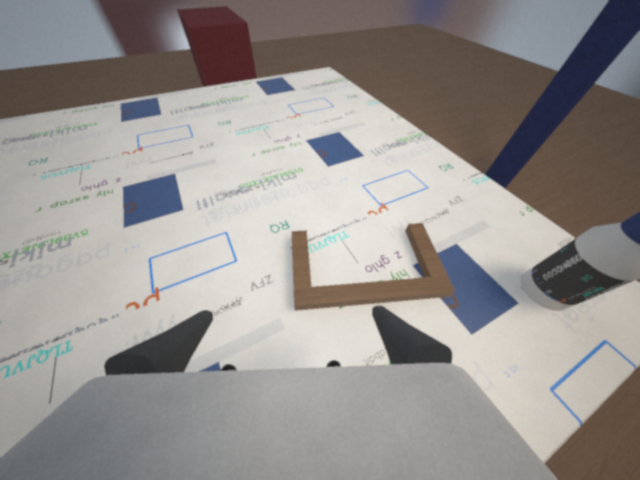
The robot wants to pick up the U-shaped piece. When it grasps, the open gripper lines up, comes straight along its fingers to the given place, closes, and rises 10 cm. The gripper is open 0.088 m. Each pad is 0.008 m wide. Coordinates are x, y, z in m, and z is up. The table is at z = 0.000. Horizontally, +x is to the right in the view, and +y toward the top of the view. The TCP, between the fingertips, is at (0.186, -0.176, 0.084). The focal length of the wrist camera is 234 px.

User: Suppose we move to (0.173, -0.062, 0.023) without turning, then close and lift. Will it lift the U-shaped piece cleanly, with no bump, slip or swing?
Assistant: No
